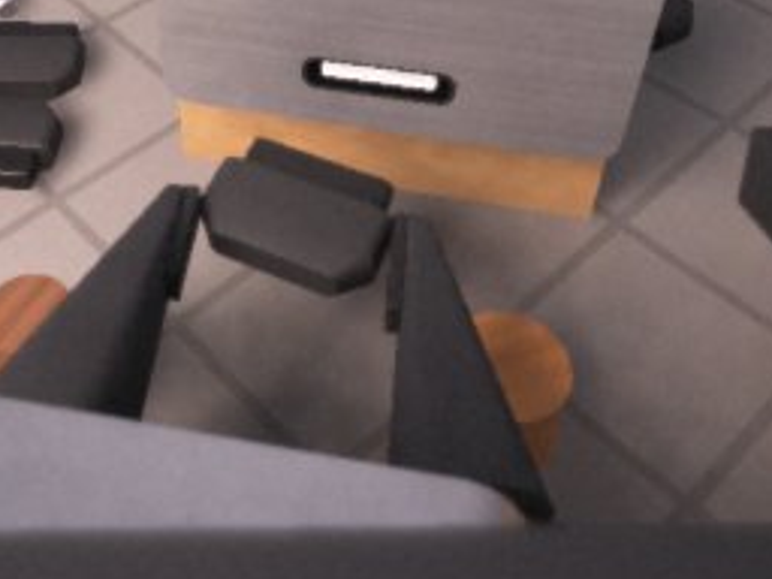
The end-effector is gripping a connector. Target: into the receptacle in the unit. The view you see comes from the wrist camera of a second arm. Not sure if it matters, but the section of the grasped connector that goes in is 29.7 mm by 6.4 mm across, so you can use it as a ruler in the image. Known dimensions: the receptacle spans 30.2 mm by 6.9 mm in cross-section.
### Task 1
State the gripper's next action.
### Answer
Tilt the connector's rear end 12 degrees right and 4 degrees towards the camera, pivoting on its leading end. Move the connector 7 mm right and 4 mm towards the camera. Then slide it straight in.
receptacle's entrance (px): (377, 80)
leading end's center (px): (322, 167)
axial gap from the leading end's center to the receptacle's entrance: 24 mm
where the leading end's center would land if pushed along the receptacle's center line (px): (341, 86)
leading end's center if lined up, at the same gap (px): (361, 162)
